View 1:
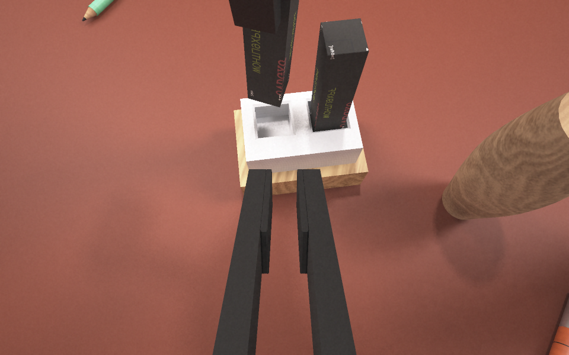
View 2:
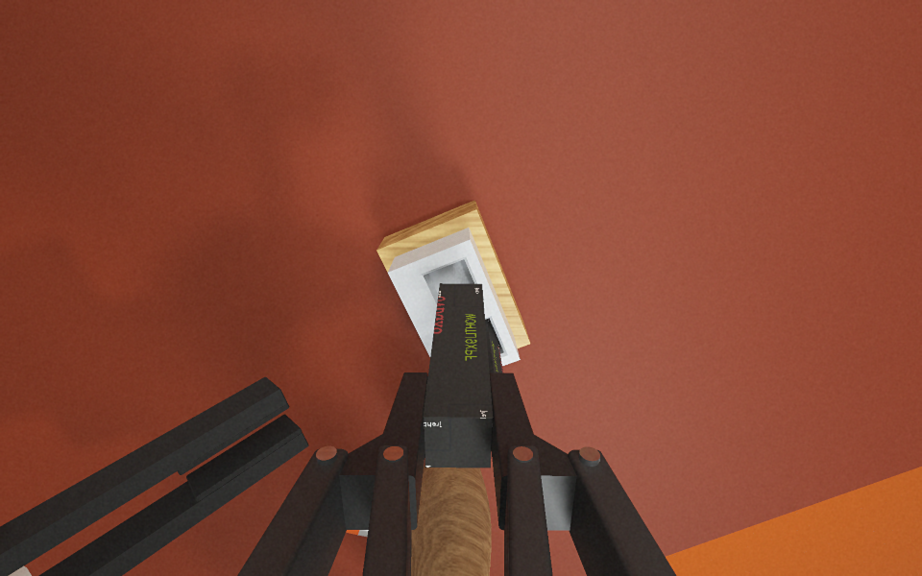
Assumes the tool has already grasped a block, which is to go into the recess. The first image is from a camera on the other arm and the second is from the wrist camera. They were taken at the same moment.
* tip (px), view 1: (268, 89)
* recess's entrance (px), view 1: (273, 119)
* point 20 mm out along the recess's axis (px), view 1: (272, 102)
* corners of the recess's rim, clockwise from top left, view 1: (254, 106), (288, 102), (293, 133), (257, 137)
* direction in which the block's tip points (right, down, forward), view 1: [-0.06, 0.30, 0.95]
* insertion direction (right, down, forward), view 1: [0.01, 0.33, 0.94]
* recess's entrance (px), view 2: (452, 287)
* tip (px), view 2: (460, 302)
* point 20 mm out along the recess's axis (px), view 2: (451, 303)
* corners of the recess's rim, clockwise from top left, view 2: (422, 276), (464, 260), (480, 298), (440, 314)
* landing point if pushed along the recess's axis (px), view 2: (460, 281)
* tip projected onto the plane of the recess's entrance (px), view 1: (270, 112)

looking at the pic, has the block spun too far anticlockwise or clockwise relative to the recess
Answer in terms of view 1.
clockwise

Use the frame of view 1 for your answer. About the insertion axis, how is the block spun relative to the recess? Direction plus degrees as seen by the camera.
CW 23°

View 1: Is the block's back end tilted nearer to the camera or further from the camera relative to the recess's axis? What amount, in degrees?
nearer, 2 degrees

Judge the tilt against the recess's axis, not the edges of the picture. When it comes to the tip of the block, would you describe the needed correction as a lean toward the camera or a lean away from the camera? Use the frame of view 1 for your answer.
Toward

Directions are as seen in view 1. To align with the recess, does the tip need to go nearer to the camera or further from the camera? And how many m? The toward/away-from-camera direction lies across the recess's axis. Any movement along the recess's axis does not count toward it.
nearer, 0.0052 m

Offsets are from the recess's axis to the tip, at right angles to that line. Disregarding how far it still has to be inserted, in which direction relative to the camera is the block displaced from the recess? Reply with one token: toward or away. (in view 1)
away

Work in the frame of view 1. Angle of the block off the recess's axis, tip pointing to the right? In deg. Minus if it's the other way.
-4

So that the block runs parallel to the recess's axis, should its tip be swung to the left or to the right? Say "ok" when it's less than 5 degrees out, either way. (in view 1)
ok

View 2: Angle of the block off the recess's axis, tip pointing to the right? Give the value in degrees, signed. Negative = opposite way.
1
